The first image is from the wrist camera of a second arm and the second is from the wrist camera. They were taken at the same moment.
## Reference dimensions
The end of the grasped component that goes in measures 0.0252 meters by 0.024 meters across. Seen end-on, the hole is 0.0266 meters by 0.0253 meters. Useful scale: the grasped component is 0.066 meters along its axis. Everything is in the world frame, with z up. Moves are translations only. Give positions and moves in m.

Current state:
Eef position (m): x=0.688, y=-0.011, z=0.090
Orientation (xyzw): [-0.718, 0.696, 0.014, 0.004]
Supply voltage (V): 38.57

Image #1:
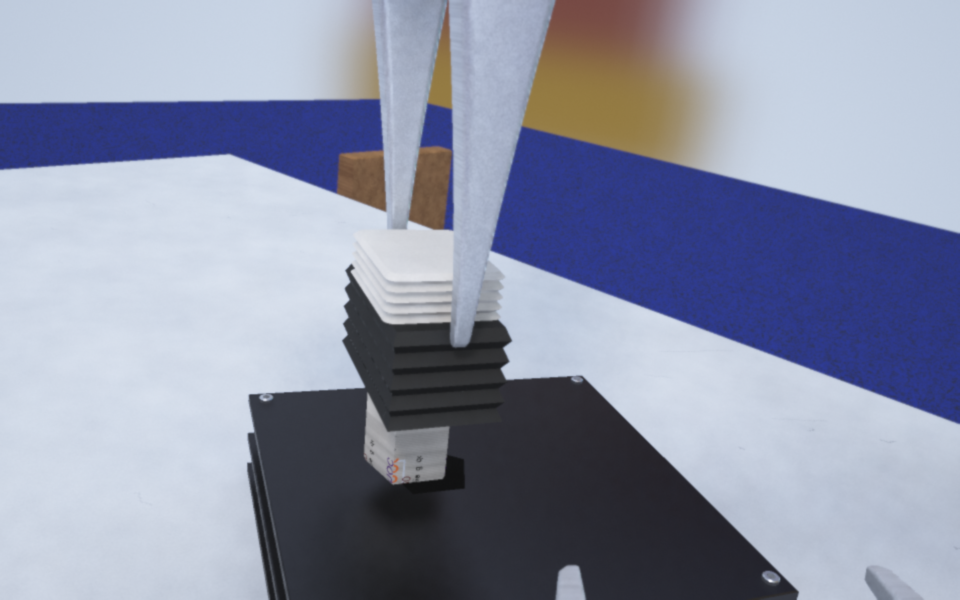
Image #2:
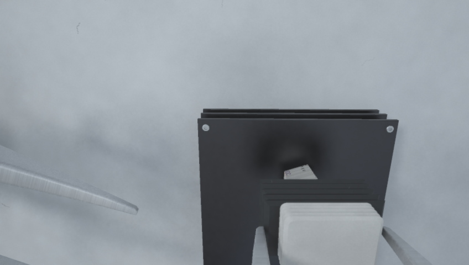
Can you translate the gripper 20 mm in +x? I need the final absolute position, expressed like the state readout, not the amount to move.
x=0.708, y=-0.011, z=0.090
